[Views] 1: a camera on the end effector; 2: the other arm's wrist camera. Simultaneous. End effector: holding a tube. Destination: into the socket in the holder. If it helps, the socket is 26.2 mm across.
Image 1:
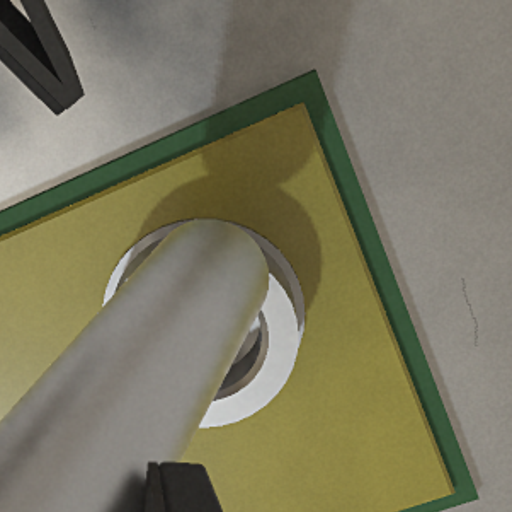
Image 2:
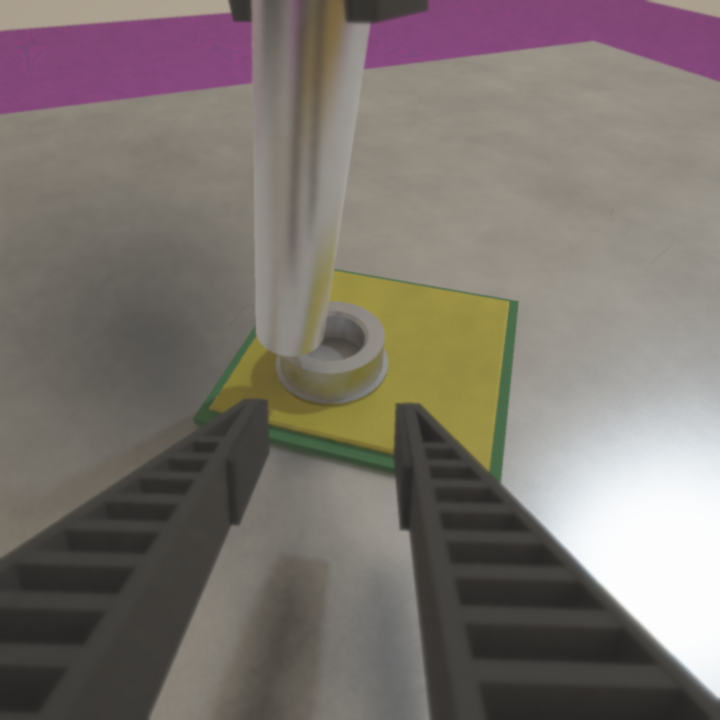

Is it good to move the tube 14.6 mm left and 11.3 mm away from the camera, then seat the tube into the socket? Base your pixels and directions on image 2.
Not yet. That move goes the wrong way. Tilt the tube's back end 7° left and 8° away from the camera, pivoting on its tip. Shift the tube 14.6 mm right and 11.3 mm away from the camera. Then push it straight in.
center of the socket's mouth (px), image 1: (200, 340)
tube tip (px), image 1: (209, 277)
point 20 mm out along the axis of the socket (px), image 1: (197, 375)
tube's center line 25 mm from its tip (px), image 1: (179, 319)
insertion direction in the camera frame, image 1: [0.15, -0.41, 0.90]
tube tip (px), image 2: (290, 329)
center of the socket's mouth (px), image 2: (331, 334)
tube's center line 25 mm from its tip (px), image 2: (294, 276)
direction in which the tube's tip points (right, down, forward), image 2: [-0.15, 0.62, 0.77]
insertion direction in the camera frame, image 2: [-0.01, 0.71, 0.70]
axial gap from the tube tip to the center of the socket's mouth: 13.7 mm
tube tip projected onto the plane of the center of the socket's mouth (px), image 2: (293, 357)
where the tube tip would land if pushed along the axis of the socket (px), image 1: (210, 257)

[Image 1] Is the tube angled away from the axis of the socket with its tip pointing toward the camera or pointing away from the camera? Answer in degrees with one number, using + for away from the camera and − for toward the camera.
-1

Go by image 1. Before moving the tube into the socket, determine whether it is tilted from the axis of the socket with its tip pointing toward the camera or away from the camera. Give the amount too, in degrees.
1° toward
